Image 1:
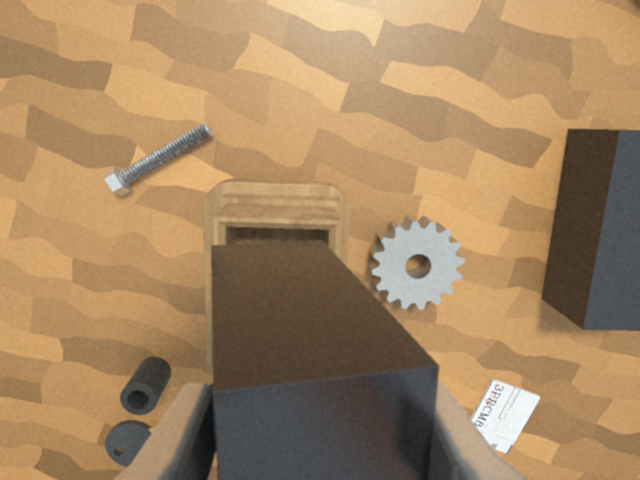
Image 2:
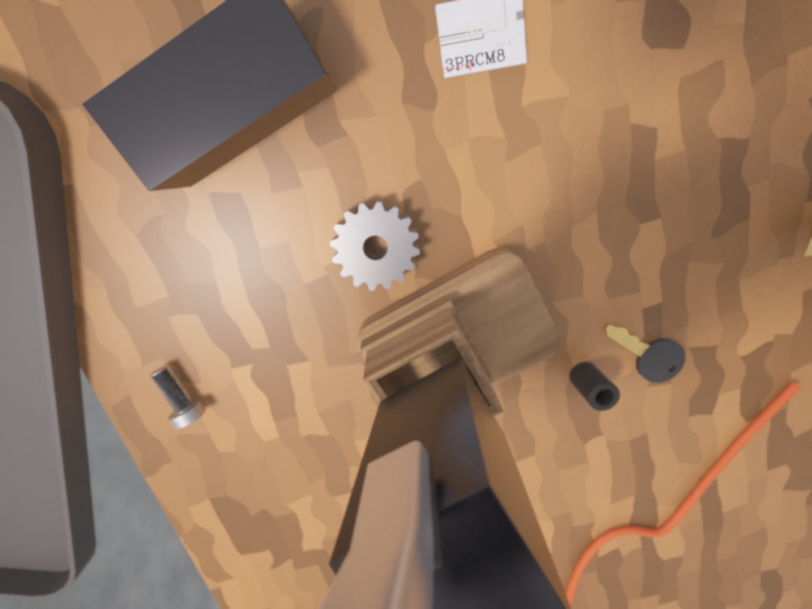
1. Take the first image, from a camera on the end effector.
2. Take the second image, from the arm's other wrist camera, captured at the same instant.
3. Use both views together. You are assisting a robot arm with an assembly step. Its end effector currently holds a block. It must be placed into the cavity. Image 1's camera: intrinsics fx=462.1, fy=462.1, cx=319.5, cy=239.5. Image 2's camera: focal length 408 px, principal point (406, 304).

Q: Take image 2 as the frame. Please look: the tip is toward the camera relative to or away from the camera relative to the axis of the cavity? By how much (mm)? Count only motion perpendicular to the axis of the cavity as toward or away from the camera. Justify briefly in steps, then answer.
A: Image 2: tip at (442, 417), cavity at (434, 396)
Image 1: tip at (268, 294), cavity at (276, 279)
Let g be the gap along the axis, d the offset away from image 2's camera, and s the offset to the right in image 2
s ≈ 1.0 mm
In image 2 it looks 7.4 mm out along the axis: 0.53 g + 0.85 d - 0.01 s = 7.4
In image 1 it looks -1.4 mm across the axis (right is positive): -0.99 d - 0.17 s = -1.4
Solving: g = 12.0 mm, d = 1.2 mm
Final answer: away, 1.2 mm

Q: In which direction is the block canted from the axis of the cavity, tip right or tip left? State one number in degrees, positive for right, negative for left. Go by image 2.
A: 4

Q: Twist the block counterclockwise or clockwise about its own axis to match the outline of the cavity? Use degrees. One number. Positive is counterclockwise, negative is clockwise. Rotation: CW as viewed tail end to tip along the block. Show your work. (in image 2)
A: Across its tip, its midline runs from (403, 438) to (482, 396)
Matched to the cavity, that would run from (402, 437) to (482, 396)
So it's rolled about 1° counterclockwise
Final answer: -1

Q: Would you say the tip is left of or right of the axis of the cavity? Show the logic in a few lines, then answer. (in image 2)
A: Tip at (442, 417), cavity at (434, 396)
Gap along the axis ≈ 12.1 mm
Pushed straight in, it lands at (438, 398)
Its miss has a component of 2.7 px right
Scale that way ≈ 2.7 px/mm
Offset = 2.7 / 2.7 = 1.0 mm
Final answer: right

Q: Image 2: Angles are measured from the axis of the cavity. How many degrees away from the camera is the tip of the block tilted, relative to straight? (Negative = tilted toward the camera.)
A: 11°

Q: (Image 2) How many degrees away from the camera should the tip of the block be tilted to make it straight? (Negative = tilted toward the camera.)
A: -11°
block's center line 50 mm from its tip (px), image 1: (301, 390)
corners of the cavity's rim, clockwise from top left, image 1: (224, 227), (329, 230), (325, 327), (225, 325)
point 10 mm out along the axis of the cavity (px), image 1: (274, 290)
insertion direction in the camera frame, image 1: [-0.03, -0.25, 0.97]
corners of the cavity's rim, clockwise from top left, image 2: (375, 382), (453, 341), (492, 408), (418, 445)
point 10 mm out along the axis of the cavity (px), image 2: (437, 411)
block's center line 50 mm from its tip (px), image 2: (448, 513)
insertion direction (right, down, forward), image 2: [-0.04, -0.32, 0.95]
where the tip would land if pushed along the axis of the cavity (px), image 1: (271, 280)

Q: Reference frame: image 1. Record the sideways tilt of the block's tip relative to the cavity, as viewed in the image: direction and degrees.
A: Left, 11°

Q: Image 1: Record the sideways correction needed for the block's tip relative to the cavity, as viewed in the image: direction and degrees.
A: Right, 11°
